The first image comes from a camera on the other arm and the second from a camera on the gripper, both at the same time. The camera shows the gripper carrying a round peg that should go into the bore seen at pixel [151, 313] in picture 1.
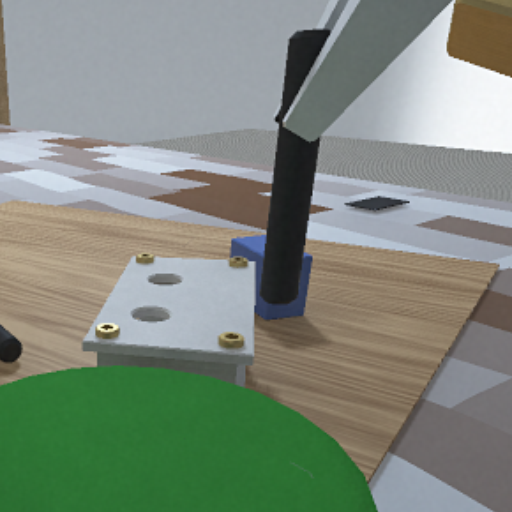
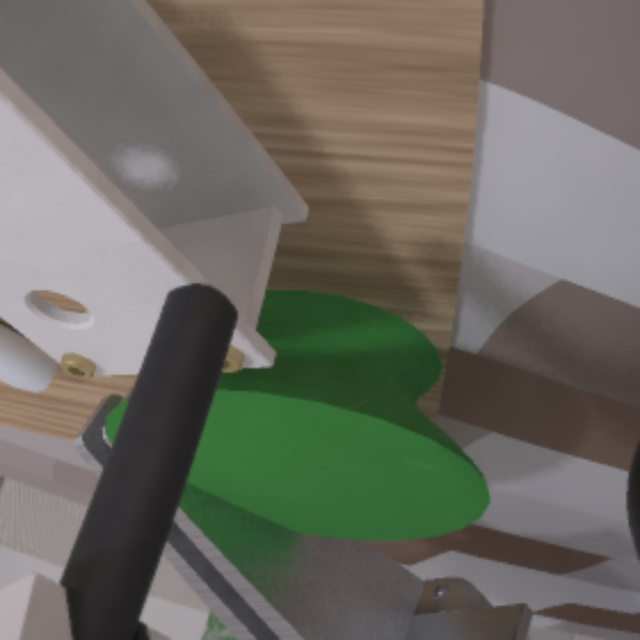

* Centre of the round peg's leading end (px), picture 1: (277,300)
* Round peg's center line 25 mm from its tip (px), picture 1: (289,205)
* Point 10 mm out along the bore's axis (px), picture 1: (152,279)
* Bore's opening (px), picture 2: (58,310)
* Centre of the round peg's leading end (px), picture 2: (205,298)
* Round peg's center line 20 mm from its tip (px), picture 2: (158,437)
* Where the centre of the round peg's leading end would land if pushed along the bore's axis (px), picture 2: (213,271)
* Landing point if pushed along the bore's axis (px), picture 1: (275,315)
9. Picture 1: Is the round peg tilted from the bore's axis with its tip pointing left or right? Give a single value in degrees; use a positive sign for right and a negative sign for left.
0
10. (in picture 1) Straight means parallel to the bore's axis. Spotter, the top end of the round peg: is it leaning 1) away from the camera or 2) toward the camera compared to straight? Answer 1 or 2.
1
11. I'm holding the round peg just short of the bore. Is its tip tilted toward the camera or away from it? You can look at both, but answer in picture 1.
Toward the camera.
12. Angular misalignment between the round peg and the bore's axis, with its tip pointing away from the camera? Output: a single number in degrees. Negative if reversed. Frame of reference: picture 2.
1
